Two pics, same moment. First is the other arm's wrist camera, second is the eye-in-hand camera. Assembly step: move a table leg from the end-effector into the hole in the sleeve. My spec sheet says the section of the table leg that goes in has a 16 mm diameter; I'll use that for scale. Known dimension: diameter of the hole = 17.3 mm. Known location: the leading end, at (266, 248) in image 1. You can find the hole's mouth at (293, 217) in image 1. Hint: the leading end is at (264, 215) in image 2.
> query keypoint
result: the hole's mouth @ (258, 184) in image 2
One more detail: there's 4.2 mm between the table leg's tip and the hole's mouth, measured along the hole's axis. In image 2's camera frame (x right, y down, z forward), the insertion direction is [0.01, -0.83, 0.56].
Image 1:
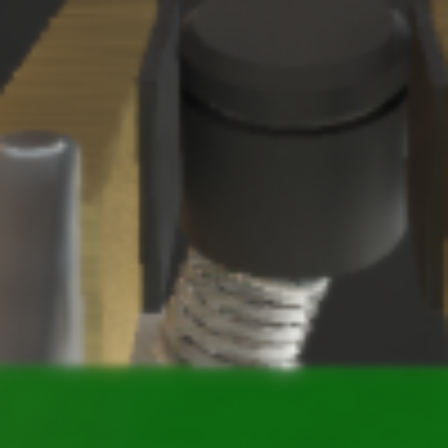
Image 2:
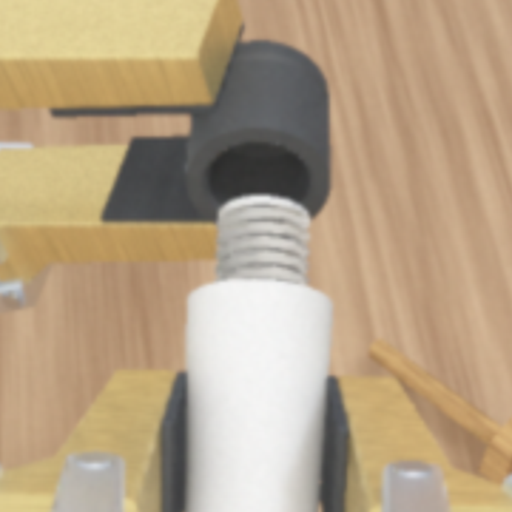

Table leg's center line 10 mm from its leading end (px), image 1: (235, 323)
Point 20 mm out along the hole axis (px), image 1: (292, 366)
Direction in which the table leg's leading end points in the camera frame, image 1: [0.36, -0.87, -0.33]
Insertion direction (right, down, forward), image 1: [0.01, -0.89, -0.46]
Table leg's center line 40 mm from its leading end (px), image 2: (254, 447)
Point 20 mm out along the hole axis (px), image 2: (255, 273)
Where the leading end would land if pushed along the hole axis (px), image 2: (264, 197)
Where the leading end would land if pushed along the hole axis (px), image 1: (266, 216)
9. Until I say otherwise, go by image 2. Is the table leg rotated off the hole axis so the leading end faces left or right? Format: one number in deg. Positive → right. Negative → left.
+1
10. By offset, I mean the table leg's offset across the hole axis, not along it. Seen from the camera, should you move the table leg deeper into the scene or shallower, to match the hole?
Shallower
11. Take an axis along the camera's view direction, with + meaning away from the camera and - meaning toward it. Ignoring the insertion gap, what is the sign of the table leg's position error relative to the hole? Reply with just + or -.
+
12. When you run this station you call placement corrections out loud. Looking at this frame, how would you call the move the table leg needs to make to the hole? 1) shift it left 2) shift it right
1
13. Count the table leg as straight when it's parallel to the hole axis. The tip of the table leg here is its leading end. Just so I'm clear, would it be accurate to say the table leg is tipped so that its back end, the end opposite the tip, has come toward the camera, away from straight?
No
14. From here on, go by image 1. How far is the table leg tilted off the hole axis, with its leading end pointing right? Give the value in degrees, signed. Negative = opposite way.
+21
